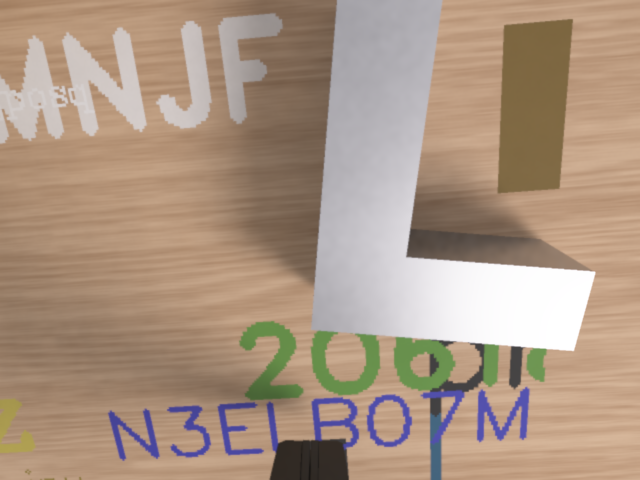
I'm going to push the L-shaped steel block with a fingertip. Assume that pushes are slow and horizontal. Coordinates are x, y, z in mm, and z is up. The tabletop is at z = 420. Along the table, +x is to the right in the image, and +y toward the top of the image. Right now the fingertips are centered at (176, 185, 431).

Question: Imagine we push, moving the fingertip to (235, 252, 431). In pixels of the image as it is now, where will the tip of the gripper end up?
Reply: (545, 226)

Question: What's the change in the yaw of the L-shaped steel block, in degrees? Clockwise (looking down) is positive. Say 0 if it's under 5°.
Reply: -35

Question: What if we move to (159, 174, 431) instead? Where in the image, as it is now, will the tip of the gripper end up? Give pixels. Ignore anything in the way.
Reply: (254, 473)
